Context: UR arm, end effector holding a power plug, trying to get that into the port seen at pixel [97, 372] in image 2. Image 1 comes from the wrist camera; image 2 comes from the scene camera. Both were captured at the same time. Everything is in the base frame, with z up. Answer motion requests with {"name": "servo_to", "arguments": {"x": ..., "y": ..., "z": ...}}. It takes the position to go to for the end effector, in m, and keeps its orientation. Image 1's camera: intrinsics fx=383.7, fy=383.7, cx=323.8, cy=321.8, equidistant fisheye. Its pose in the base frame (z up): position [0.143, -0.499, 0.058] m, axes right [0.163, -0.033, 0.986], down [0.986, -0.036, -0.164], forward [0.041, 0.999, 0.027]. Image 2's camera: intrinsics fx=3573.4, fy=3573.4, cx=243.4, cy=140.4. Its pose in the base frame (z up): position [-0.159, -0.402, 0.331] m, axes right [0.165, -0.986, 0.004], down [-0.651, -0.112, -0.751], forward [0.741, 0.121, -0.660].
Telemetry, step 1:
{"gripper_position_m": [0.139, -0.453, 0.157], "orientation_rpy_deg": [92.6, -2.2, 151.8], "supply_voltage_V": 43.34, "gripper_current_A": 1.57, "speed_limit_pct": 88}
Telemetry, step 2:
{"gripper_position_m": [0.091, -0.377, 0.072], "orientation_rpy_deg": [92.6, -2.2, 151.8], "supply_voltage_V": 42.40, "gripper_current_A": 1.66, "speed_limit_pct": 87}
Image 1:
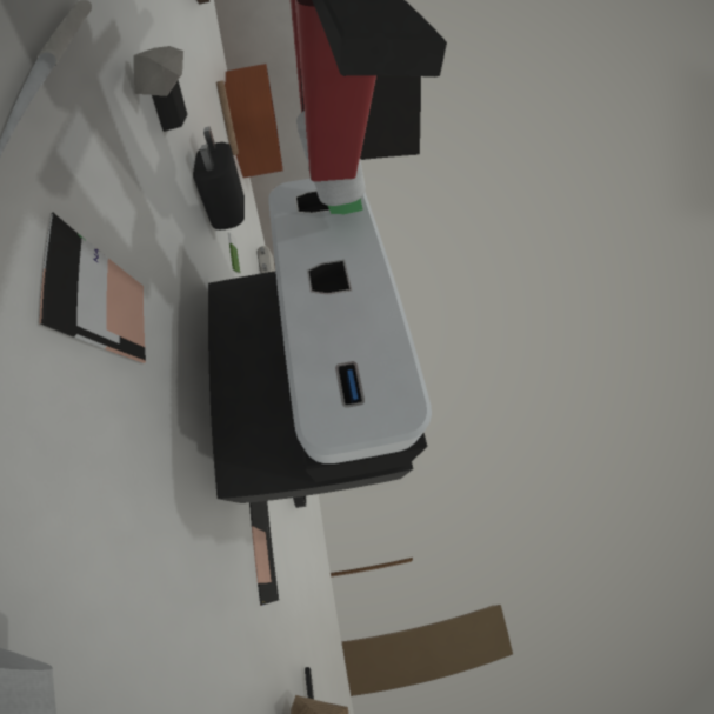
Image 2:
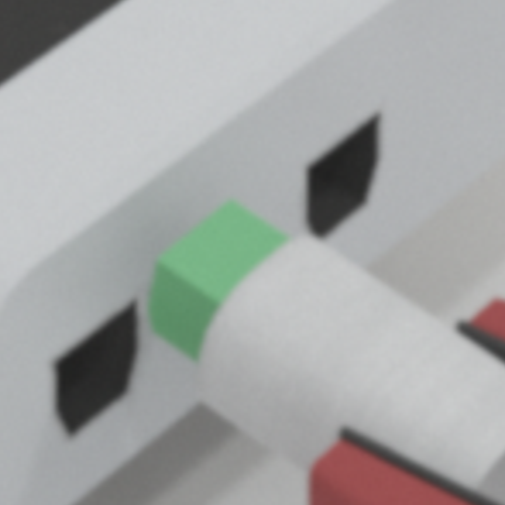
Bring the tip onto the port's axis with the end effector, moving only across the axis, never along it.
{"name": "servo_to", "arguments": {"x": 0.084, "y": -0.373, "z": 0.060}}
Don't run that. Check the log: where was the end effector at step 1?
[0.139, -0.453, 0.157]
